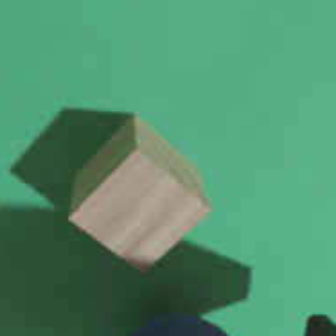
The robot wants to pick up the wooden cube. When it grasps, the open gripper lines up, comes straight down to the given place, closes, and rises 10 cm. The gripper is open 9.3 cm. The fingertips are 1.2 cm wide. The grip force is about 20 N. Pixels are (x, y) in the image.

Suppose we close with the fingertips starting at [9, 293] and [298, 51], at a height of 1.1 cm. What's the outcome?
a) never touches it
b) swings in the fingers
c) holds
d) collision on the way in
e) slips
c
